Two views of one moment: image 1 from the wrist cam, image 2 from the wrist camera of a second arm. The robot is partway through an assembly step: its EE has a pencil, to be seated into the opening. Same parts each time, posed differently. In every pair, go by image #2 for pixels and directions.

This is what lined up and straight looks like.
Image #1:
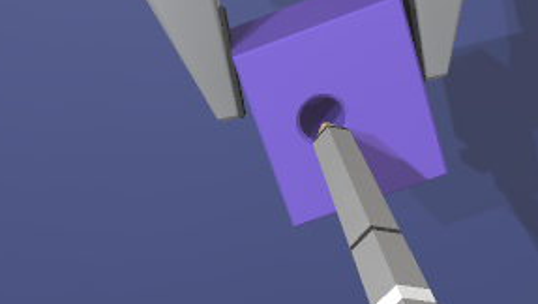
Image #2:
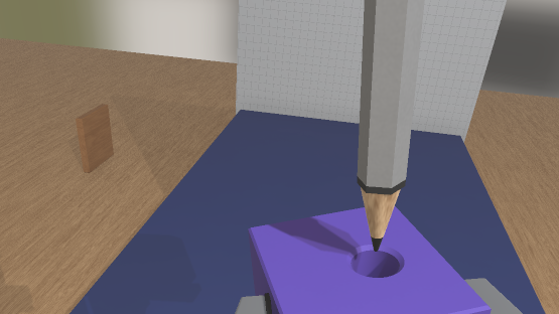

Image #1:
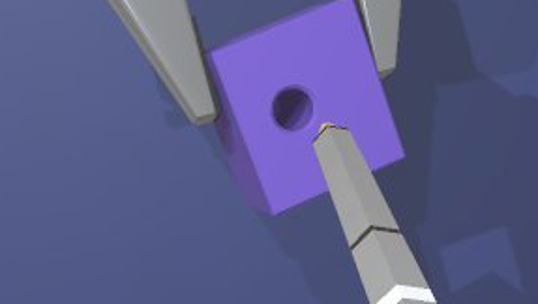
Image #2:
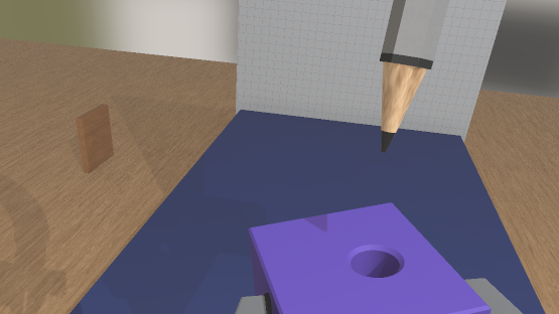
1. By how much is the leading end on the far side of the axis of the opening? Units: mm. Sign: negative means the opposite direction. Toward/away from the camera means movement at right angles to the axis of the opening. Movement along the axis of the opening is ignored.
2.7
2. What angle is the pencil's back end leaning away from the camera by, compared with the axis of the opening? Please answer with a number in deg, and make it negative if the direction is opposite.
15
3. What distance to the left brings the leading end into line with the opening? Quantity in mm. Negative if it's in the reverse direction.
0.0
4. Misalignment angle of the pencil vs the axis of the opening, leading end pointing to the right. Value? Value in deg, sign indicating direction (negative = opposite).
-10
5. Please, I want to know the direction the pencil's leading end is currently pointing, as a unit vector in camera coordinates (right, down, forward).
[-0.15, 0.91, 0.38]

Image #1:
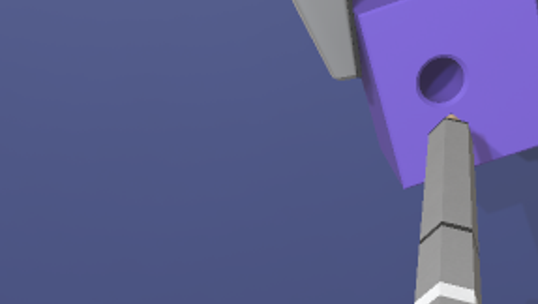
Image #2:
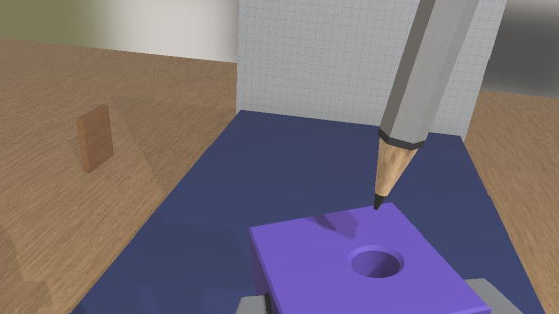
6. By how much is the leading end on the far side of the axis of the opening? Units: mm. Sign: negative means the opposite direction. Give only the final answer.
5.7
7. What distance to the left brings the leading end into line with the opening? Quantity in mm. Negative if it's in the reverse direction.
-0.8
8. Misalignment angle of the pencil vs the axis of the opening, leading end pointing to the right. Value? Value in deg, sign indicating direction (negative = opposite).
-14
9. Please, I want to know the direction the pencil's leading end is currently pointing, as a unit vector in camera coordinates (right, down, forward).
[-0.18, 0.81, 0.57]

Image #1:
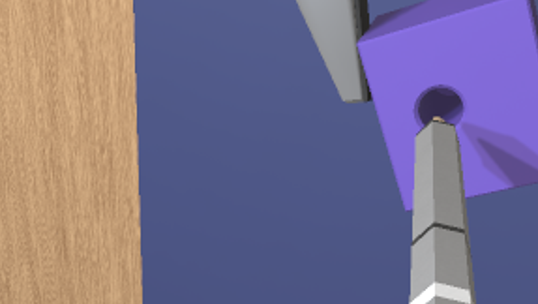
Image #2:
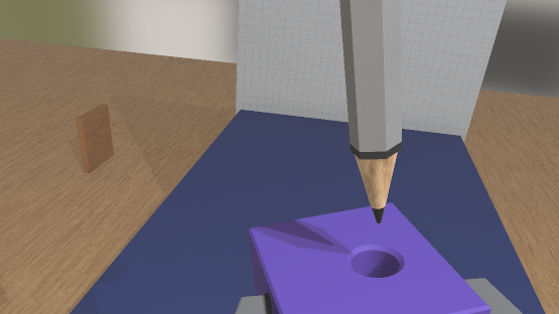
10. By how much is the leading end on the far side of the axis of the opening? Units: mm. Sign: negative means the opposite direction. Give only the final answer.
-1.7
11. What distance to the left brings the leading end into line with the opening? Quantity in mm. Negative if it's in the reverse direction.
0.2
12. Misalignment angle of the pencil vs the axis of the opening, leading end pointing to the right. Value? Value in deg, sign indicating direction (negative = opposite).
5
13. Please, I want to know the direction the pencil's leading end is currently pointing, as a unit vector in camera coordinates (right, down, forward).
[0.17, 0.81, 0.56]

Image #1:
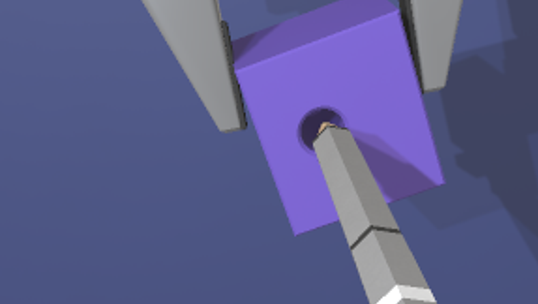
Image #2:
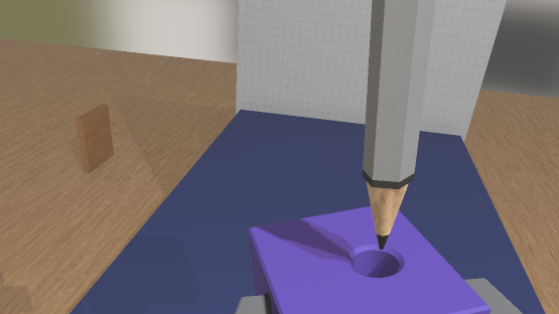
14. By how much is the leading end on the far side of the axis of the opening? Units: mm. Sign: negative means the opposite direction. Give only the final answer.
-4.0
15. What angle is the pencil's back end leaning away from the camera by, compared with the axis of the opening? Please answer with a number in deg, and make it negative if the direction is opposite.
0
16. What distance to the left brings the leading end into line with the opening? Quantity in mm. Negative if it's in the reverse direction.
1.2
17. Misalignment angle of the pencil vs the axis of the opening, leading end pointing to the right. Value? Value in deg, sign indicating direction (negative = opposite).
0
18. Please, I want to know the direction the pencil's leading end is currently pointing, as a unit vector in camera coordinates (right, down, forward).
[0.07, 0.82, 0.57]

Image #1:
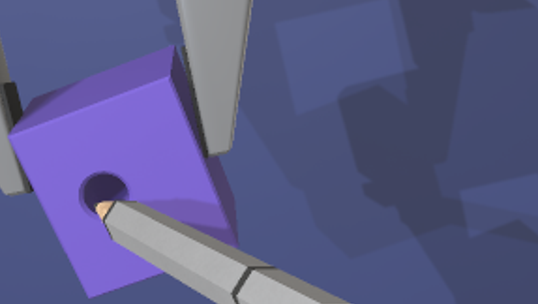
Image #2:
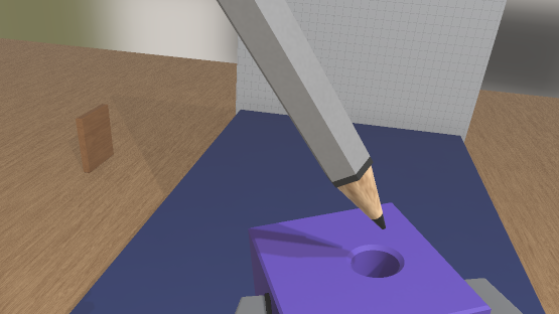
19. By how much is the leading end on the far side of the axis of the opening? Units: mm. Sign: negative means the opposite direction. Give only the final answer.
-1.8
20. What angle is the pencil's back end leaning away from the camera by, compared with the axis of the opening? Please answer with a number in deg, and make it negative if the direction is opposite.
-12
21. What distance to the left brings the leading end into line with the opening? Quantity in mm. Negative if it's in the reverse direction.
1.4
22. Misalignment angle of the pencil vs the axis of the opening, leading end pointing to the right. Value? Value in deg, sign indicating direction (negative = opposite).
26
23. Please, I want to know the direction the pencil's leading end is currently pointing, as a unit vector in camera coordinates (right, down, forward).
[0.53, 0.65, 0.54]
